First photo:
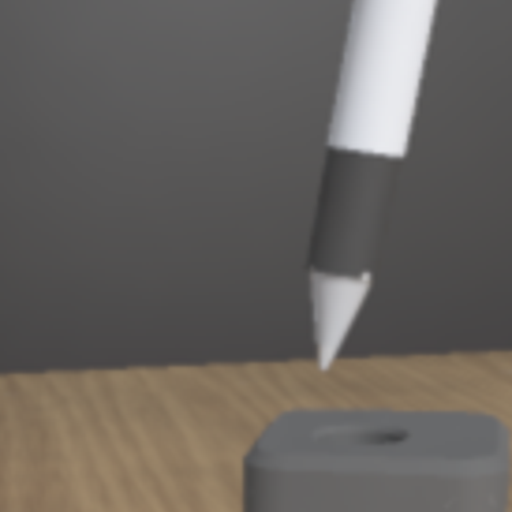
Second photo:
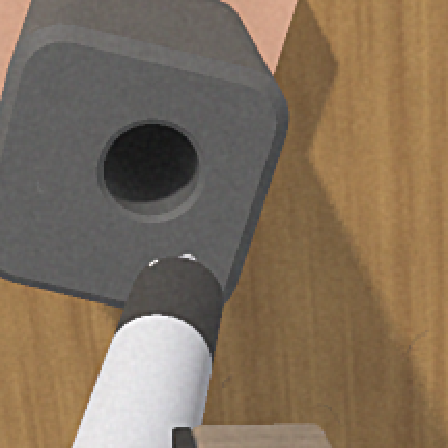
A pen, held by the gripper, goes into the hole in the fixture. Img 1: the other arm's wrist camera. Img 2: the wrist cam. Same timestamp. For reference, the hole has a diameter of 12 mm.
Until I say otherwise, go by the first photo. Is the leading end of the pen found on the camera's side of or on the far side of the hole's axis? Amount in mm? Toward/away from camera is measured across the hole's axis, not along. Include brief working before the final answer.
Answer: The first photo: leading end at x=323, y=368, hole at x=360, y=434
The second photo: leading end at x=188, y=257, hole at x=151, y=171
Let g be the gap along the axis, d the offset away from the first photo's camera, and s the offset to the right in the first photo
s ≈ -5.5 mm
In the first photo it looks 9.2 mm out along the axis: 0.98 g + 0.21 d = 9.2
In the second photo it looks 10.7 mm out along the axis: 0.3 g + 0.92 d - 0.26 s = 10.7
Solving: g = 7.8 mm, d = 7.5 mm
Answer: 7.5 mm to the far side
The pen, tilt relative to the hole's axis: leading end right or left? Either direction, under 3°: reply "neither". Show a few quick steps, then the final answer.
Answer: Leading end at x=323, y=368
30 mm back along its center line: x=366, y=143
If it were straight, that would be at x=331, y=141
The difference has a component of 35.8 px right
At about 7.59 px/mm, that's 35.8 / 7.59 = 4.7 mm
Its rear end leans asin(4.7 / 30) = 9° that way, so its leading end points left
Answer: Left
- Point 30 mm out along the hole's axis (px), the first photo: x=370, y=205
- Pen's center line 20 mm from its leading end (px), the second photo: x=169, y=325
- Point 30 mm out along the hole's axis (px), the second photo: x=161, y=261
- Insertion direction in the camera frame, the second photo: [0.07, -0.37, 0.92]
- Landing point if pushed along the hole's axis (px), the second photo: x=184, y=234
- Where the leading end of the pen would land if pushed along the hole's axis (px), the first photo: x=321, y=423
